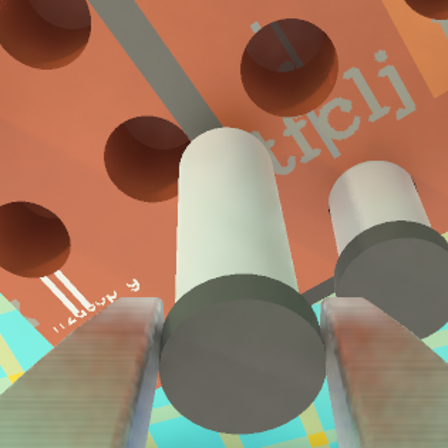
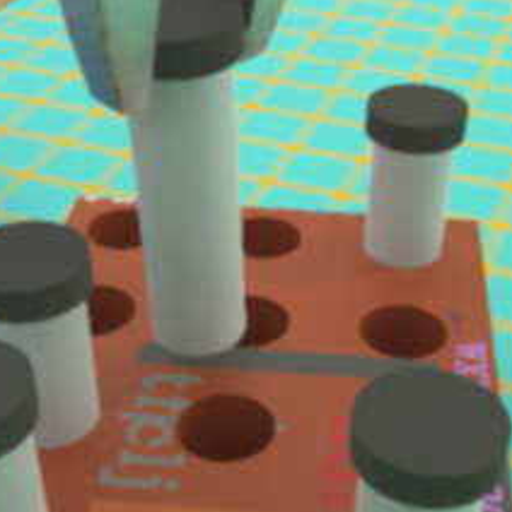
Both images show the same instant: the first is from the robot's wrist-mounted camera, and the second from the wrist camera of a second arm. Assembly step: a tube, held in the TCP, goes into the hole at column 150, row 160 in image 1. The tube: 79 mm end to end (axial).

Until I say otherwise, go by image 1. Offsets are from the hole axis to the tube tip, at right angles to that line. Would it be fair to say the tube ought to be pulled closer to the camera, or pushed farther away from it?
pushed

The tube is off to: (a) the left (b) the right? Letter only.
b

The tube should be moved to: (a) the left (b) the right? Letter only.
a

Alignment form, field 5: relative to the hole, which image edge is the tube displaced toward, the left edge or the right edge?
Right edge

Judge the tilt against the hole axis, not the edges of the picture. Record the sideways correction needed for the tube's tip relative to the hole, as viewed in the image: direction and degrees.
Right, 3°
